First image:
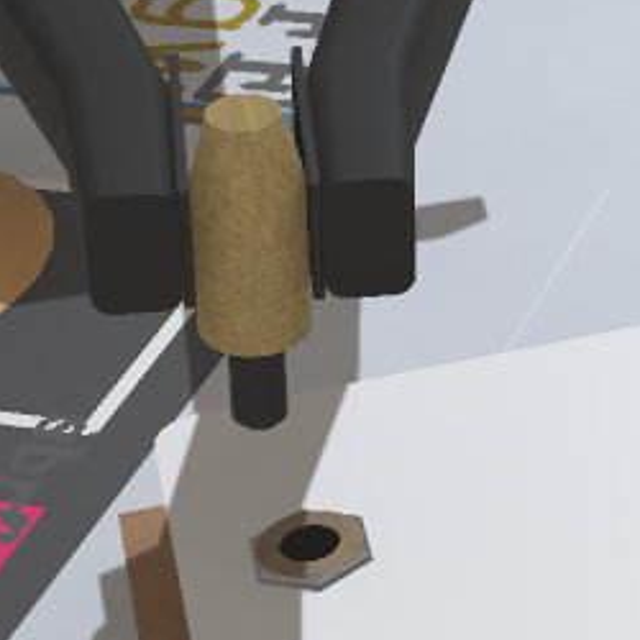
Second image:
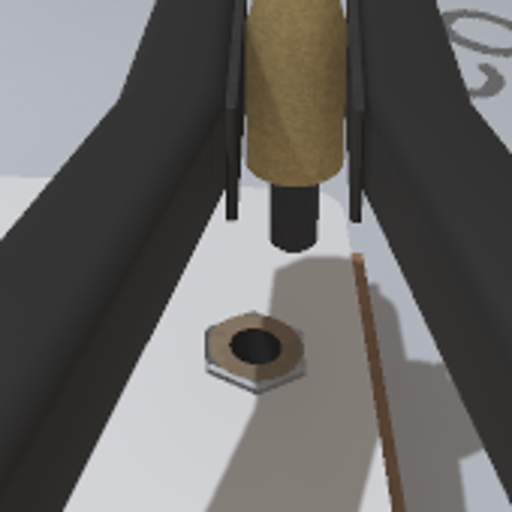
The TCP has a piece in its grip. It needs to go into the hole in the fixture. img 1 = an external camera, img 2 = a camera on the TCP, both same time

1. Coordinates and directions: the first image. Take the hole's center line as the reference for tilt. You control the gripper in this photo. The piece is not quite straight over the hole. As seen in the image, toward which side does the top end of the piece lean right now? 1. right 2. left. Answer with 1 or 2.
1

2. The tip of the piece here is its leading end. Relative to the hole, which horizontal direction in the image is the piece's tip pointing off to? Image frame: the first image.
Left

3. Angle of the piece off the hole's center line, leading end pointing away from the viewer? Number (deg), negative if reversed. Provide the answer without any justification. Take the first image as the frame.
2.3

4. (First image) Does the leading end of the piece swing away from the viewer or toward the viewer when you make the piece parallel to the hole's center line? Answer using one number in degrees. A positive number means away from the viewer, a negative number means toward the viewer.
-2.3
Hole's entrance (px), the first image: [309, 543]
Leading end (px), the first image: [259, 418]
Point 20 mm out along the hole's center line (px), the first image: [281, 376]
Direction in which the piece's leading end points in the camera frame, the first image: [0.00, 0.85, 0.53]
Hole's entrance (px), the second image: [255, 346]
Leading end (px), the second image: [293, 243]
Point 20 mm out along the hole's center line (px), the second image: [273, 205]
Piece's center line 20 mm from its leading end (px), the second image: [295, 86]
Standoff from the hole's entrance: 15 mm
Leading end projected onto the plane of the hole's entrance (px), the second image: [279, 350]
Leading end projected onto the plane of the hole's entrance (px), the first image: [282, 546]
